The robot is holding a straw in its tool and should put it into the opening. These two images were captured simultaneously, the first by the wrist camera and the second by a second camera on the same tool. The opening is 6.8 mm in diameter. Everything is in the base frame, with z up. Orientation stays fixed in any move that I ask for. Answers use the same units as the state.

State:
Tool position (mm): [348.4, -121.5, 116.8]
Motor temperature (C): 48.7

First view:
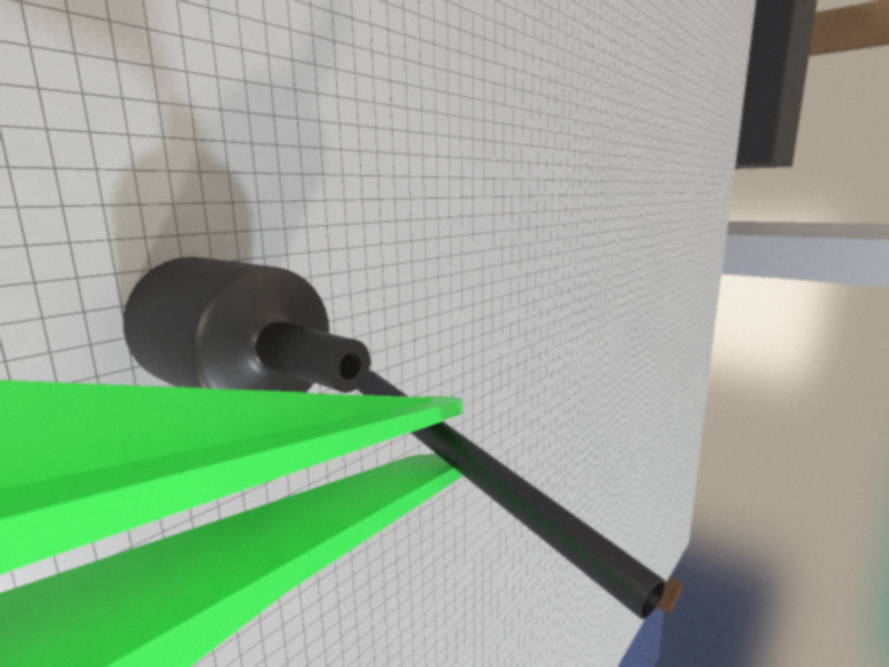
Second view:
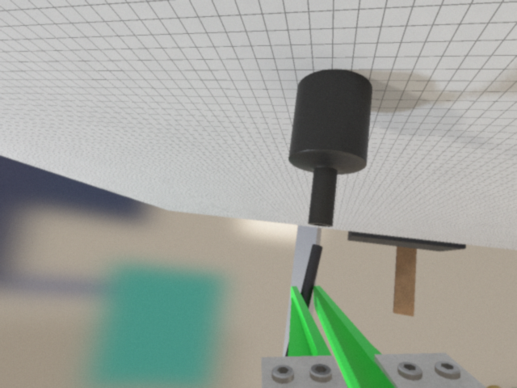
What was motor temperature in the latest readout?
48.7 C
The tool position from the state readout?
[348.4, -121.5, 116.8]
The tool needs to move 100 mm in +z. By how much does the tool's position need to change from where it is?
[0.0, 0.0, 100.0]
